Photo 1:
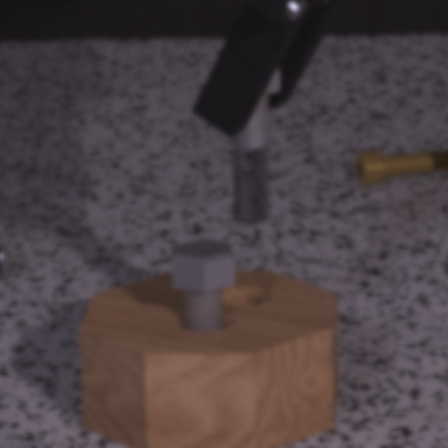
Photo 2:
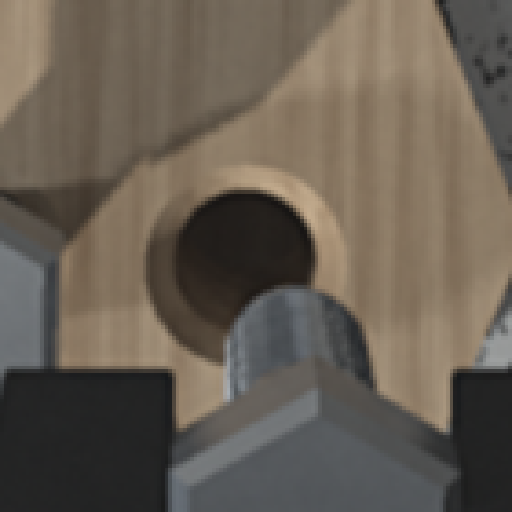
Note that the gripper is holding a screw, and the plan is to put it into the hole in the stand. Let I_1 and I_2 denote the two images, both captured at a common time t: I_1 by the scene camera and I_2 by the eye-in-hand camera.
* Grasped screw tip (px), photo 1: (252, 221)
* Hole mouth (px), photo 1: (241, 295)
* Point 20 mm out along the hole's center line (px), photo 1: (239, 203)
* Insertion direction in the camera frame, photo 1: [0.02, 0.98, 0.19]
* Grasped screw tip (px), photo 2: (297, 355)
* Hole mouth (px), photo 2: (245, 266)
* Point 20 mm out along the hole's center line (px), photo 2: (246, 348)
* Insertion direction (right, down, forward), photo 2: [-0.03, 0.03, 1.00]
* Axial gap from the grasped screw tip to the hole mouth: 1.55 cm
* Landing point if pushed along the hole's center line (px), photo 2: (291, 291)
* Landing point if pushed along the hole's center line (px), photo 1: (254, 292)
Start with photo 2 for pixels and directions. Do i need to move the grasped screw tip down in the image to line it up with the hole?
No
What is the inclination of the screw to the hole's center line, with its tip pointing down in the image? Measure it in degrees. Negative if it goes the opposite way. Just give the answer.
0
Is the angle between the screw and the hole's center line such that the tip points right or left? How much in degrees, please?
0 degrees
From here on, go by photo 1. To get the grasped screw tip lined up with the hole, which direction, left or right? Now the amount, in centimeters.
0.26 cm left
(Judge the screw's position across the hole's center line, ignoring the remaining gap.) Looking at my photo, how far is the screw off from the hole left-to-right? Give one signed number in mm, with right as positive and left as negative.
+2.6 mm
